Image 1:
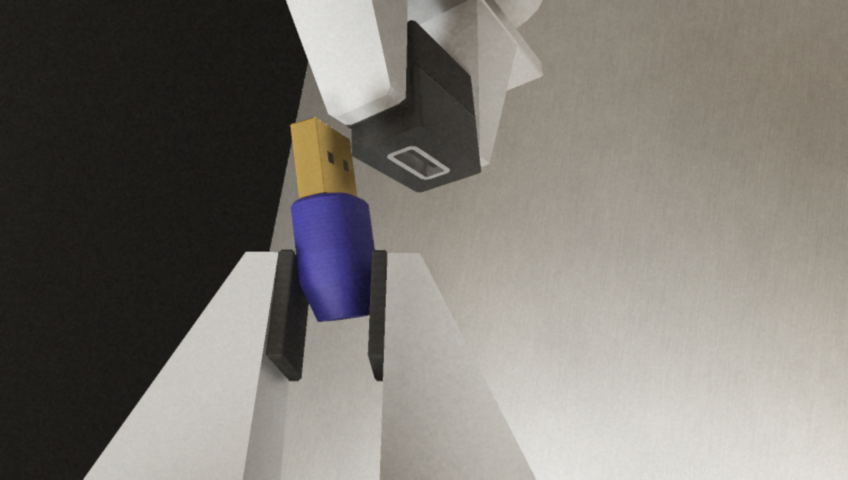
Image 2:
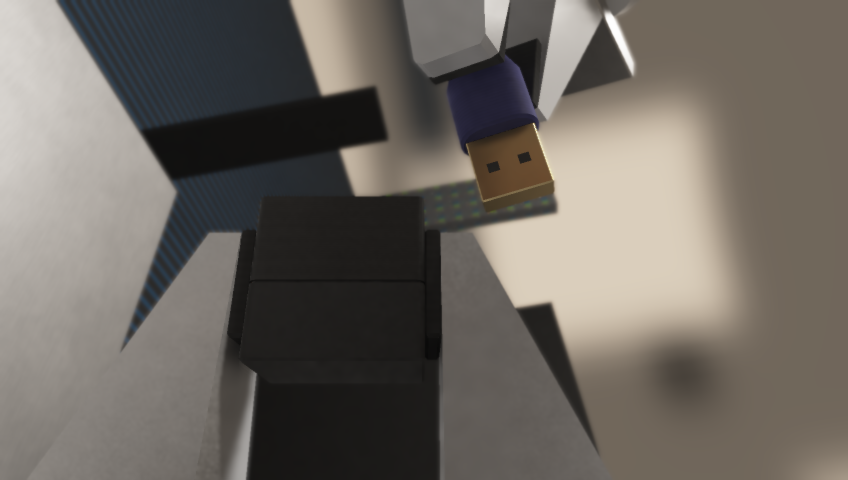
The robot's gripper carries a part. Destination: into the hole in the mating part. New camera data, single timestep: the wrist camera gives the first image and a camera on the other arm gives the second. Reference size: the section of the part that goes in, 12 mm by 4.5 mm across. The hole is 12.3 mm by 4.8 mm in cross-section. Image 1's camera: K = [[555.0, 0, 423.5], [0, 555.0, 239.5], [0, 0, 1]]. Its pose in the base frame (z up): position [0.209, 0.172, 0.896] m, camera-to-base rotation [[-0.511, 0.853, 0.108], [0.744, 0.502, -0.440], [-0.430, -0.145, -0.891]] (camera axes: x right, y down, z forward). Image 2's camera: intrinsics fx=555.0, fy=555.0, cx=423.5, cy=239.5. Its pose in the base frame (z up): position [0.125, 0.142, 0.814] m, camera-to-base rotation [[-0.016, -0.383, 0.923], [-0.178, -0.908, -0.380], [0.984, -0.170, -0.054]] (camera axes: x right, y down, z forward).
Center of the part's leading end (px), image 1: [321, 131]
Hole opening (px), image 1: [419, 163]
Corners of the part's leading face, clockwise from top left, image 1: [289, 123], [315, 116], [350, 138], [326, 144]
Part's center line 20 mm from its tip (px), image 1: [336, 253]
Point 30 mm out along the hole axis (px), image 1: [429, 308]
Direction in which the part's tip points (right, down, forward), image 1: [-0.15, -0.98, 0.16]
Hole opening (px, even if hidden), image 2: [348, 221]
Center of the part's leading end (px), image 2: [519, 197]
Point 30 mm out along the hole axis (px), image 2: [358, 73]
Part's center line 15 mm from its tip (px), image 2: [496, 125]
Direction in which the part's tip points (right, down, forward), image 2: [0.19, 0.88, -0.43]
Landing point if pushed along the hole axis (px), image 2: [521, 224]
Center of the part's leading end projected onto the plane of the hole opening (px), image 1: [321, 105]
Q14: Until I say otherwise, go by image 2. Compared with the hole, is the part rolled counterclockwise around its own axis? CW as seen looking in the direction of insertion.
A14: No
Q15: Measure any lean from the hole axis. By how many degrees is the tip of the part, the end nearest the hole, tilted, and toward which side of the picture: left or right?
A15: 11° to the right
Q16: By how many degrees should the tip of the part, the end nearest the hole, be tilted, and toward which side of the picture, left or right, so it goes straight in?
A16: 11° to the left
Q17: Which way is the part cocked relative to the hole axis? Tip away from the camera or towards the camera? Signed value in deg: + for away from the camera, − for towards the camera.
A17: -1
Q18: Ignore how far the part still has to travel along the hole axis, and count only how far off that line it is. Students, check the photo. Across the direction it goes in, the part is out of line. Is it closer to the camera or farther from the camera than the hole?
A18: Farther
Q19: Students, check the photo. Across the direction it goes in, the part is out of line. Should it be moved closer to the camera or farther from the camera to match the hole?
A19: Closer
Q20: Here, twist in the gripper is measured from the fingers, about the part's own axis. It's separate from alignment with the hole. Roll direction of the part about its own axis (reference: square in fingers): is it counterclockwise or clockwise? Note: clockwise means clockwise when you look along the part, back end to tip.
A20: Counterclockwise
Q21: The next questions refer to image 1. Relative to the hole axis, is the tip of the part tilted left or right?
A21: Left
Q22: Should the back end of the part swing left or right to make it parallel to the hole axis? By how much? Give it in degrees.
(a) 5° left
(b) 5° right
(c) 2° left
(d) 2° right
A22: a
